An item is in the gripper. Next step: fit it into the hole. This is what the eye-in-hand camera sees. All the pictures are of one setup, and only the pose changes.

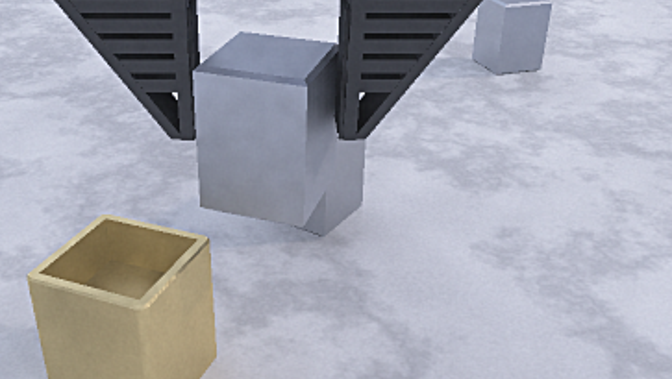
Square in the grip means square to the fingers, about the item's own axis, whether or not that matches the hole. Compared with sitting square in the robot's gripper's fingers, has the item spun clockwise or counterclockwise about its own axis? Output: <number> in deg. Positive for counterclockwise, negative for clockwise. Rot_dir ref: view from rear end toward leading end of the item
-20.2

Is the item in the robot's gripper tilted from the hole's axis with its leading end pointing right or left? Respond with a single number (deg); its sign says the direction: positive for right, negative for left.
-0.6

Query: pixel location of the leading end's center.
(269, 194)

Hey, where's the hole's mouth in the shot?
(121, 255)

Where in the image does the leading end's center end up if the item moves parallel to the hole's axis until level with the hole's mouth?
(270, 224)

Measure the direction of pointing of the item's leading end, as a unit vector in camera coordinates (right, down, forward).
[0.00, 0.85, 0.53]

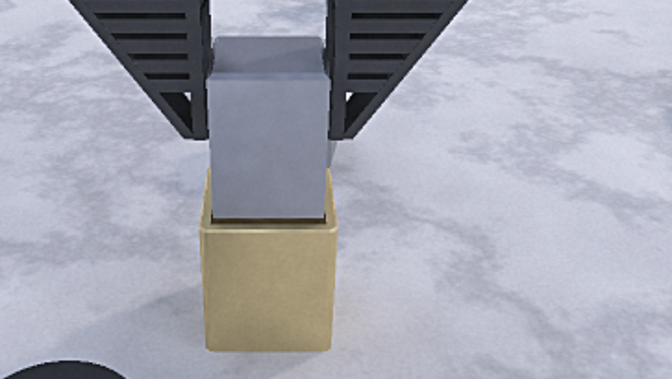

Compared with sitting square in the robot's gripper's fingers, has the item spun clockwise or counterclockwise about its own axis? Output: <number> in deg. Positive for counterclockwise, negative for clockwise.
0.0

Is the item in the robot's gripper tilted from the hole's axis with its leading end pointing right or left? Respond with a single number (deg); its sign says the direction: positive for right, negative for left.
0.0

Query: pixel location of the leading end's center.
(268, 194)

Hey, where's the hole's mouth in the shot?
(268, 195)

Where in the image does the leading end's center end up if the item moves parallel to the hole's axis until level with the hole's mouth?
(268, 195)

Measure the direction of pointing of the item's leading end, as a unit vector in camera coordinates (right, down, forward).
[0.00, 0.85, 0.53]

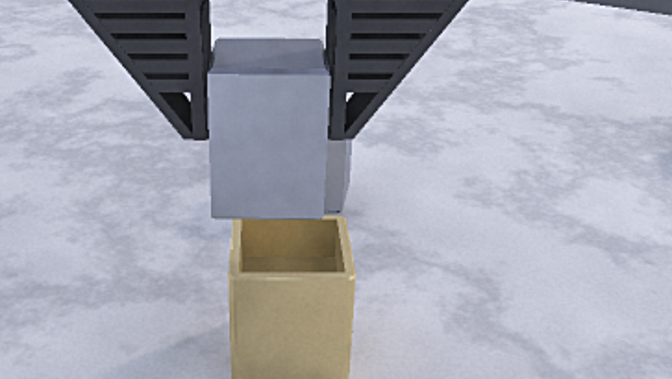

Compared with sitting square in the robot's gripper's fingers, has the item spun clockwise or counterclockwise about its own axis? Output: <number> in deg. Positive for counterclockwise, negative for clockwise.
0.0

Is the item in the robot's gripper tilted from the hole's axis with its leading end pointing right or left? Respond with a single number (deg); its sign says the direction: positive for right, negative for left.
-0.6

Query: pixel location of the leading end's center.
(267, 196)

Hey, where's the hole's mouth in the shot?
(290, 244)

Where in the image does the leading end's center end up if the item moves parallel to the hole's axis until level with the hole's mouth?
(267, 261)

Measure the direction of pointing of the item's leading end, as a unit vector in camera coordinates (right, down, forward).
[-0.01, 0.88, 0.47]

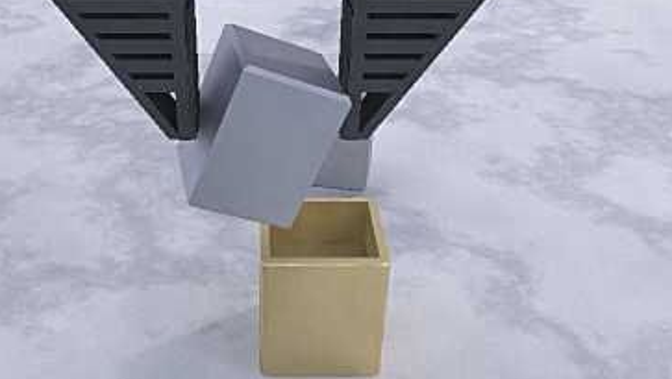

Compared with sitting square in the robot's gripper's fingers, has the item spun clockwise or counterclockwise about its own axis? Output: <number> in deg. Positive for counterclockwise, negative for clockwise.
+11.9

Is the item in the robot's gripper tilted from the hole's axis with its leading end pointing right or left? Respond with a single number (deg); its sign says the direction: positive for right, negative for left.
-22.5

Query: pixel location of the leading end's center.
(230, 190)

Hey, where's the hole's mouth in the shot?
(321, 228)

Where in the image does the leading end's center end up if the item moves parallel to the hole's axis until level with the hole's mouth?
(231, 236)

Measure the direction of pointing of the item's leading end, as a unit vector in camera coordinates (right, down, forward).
[-0.38, 0.80, 0.47]

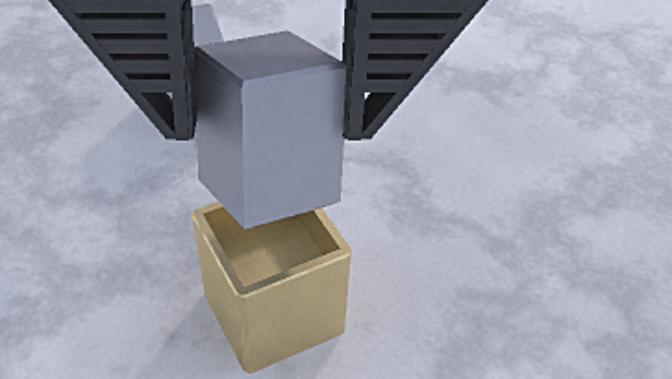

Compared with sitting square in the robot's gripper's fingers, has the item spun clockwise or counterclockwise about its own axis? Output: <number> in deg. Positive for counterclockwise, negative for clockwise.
+28.2

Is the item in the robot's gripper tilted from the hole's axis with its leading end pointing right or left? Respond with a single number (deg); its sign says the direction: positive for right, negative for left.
-2.1

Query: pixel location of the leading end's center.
(267, 194)

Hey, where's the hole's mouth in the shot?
(269, 230)

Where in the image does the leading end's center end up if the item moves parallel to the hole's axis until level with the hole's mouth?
(269, 230)

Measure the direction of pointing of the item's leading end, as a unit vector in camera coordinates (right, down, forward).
[0.00, 0.85, 0.53]

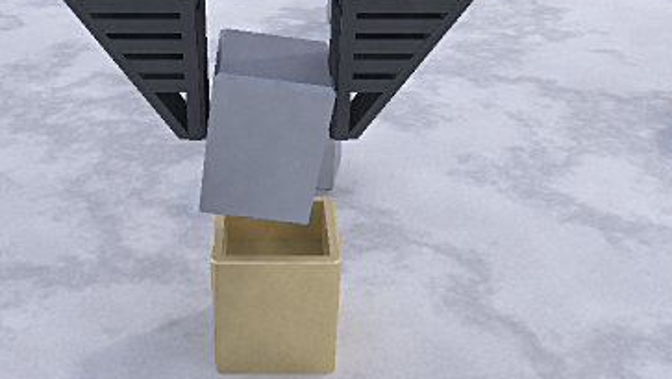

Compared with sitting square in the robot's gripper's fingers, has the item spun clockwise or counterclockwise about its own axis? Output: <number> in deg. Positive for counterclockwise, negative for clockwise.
-0.3

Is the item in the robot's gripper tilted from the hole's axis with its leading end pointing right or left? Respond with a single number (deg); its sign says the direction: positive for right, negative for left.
-8.1

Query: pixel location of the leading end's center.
(254, 190)

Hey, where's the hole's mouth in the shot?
(275, 226)

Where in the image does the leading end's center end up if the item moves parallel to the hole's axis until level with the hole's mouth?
(254, 234)

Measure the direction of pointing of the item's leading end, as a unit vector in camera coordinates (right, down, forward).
[-0.14, 0.80, 0.58]

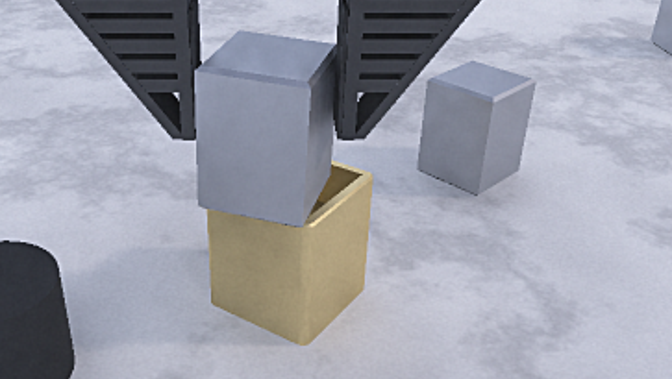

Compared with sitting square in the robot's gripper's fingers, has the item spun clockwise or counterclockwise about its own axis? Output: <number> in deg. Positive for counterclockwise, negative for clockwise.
-18.3

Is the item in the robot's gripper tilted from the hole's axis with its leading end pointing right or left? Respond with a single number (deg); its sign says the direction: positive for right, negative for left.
-1.7

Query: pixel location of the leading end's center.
(266, 193)

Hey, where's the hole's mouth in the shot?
(290, 180)

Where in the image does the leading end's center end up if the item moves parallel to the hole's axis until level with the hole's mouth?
(266, 195)

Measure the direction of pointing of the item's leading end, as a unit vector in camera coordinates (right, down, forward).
[-0.03, 0.84, 0.55]
